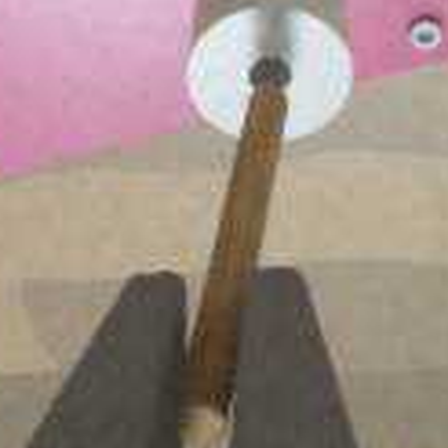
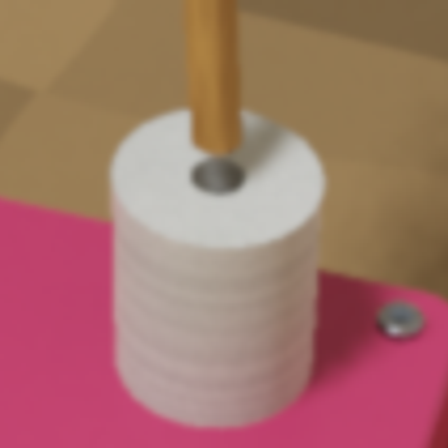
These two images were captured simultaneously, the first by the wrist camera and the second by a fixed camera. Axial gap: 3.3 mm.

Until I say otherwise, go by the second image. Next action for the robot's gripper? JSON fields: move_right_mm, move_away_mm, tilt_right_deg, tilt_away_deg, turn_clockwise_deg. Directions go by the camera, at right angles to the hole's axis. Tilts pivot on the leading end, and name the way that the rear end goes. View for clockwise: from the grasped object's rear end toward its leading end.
{"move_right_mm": 0.1, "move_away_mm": 0.2, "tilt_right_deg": 4, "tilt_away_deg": -7, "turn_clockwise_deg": 0}
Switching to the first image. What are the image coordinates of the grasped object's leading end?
(269, 100)
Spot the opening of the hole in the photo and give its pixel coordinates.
(269, 75)
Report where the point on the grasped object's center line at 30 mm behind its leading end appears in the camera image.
(216, 345)
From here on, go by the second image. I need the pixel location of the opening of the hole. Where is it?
(218, 176)
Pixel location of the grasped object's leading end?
(217, 143)
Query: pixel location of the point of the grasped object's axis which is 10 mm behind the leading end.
(211, 20)
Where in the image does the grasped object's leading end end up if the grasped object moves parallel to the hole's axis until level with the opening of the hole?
(216, 178)
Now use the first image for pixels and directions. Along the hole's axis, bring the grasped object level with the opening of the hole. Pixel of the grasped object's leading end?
(269, 77)
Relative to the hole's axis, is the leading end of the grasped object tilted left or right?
right
